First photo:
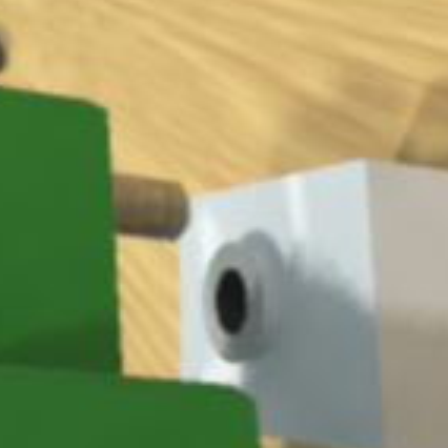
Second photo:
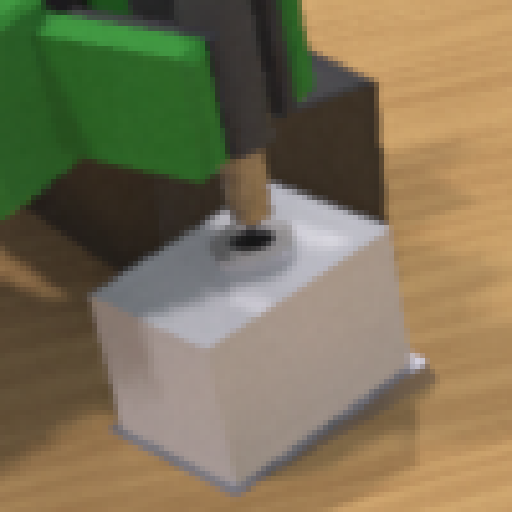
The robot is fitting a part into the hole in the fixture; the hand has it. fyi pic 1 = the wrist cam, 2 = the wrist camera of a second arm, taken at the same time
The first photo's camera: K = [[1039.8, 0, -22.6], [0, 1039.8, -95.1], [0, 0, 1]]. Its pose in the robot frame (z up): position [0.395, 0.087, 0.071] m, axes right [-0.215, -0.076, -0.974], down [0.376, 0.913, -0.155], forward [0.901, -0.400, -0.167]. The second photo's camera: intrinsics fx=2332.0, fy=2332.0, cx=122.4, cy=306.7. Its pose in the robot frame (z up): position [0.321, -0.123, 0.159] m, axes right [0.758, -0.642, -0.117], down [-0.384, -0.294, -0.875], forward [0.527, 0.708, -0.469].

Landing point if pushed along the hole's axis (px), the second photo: [263, 272]
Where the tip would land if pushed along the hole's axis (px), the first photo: [255, 221]
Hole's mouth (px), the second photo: [252, 240]
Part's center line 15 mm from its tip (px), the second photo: [232, 112]
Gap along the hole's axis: 7.9 mm

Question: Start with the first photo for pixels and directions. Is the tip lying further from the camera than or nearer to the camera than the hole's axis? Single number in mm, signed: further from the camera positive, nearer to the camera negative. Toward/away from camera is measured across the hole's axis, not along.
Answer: -3.8

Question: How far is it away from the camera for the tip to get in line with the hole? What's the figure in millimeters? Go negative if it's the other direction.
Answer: 3.8
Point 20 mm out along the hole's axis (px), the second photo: [225, 103]
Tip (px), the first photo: [181, 212]
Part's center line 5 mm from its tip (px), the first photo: [132, 205]
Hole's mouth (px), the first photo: [231, 301]
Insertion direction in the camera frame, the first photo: [0.95, 0.19, 0.26]
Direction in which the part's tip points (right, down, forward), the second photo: [0.19, 0.83, 0.52]
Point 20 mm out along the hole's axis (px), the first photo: [36, 280]
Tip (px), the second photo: [252, 219]
